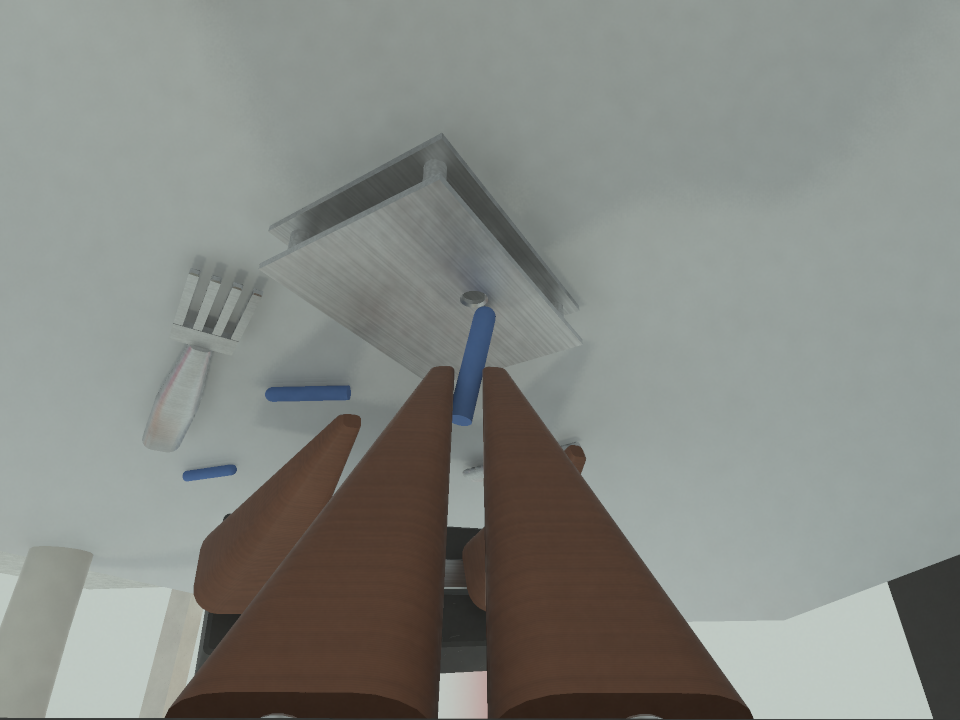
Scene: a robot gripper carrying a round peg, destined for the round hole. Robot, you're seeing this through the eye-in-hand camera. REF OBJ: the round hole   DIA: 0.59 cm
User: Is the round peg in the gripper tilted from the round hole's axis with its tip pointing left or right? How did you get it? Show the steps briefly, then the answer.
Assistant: Tip at (486,308)
30 mm back along its center line: (461,413)
If it were straight, that would be at (487,416)
The difference has a component of 25.7 px left
At about 4.39 px/mm, that's 25.7 / 4.39 = 5.9 mm
Its rear end leans asin(5.9 / 30) = 11° that way, so its tip points right
Final answer: Right

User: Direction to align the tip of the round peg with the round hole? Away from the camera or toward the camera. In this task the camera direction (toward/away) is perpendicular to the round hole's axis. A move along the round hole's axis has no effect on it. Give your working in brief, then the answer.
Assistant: Tip at (486,308), round hole at (473,299)
Gap along the axis ≈ 1.1 mm
Pushed straight in, it lands at (486,305)
Its miss has a component of 5.6 px away from the camera
Scale that way ≈ 2.33 px/mm
Offset = 5.6 / 2.33 = 2.4 mm
Final answer: Toward

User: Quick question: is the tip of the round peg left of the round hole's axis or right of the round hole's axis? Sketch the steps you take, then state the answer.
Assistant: Tip at (486,308), round hole at (473,299)
Gap along the axis ≈ 1.1 mm
Pushed straight in, it lands at (486,305)
Its miss has a component of 12.9 px right
Scale that way ≈ 3.94 px/mm
Offset = 12.9 / 3.94 = 3.3 mm
Final answer: Right

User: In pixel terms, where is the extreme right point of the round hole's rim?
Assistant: (485,299)

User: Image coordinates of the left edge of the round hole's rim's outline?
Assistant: (462,299)

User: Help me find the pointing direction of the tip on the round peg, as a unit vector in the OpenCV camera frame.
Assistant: [0.20, -0.84, 0.50]

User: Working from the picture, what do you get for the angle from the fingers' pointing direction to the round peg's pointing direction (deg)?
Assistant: 29°
